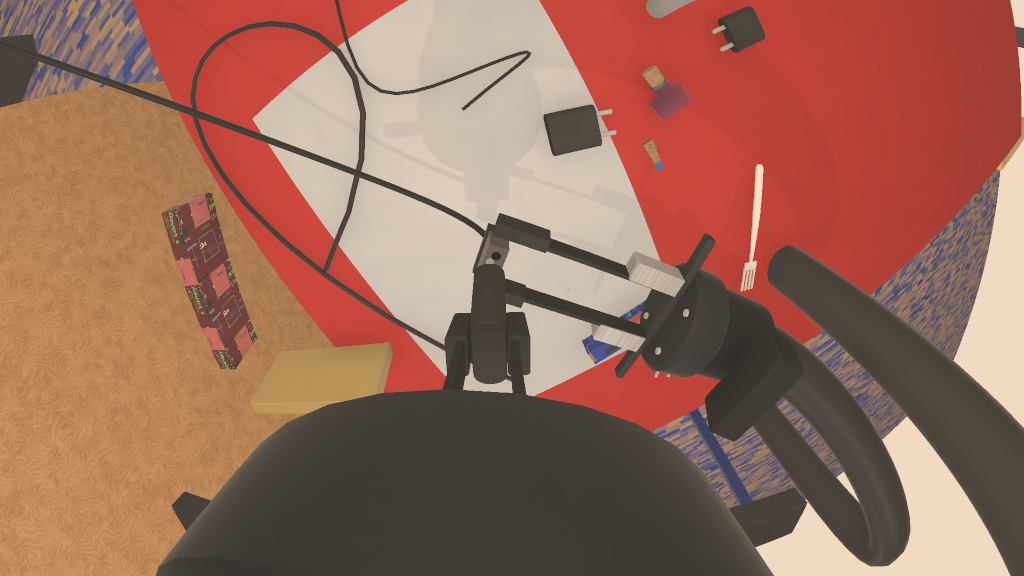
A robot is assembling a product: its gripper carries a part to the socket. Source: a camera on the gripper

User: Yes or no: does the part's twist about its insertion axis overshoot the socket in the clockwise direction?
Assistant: No
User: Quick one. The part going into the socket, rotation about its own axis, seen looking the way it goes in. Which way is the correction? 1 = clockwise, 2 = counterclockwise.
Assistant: 1
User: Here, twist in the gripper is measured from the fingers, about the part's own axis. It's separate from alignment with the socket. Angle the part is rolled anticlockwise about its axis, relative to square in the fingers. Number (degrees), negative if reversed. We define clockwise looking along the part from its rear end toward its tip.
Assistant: 0
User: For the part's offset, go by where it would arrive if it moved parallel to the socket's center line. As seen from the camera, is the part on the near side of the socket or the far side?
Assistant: near
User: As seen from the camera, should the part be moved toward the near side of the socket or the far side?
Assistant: far
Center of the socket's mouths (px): [491, 269]
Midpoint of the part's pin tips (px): [490, 276]
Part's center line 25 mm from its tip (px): [489, 305]
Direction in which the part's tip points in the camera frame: [-0.04, -0.58, 0.81]
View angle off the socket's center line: 33 degrees
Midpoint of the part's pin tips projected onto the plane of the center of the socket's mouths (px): [490, 266]
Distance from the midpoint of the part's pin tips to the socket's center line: 2.4 mm
